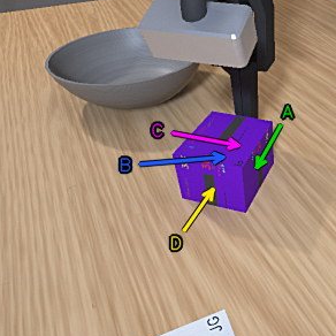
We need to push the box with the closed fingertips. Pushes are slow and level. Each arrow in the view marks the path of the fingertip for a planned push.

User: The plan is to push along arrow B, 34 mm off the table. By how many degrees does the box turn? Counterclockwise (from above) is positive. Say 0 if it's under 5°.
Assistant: 19
